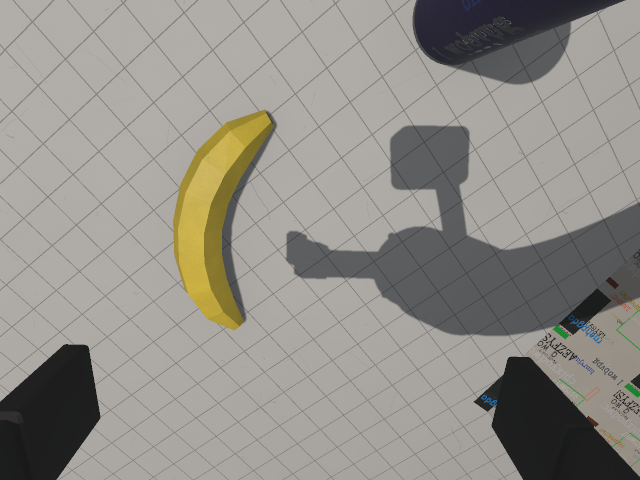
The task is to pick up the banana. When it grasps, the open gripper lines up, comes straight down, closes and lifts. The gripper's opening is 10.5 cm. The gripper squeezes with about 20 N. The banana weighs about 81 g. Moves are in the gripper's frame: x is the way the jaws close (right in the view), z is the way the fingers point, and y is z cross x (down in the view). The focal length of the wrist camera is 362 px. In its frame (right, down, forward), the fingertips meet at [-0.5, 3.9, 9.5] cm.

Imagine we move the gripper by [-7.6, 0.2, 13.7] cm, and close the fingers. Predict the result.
The fingers miss it, and close on air.
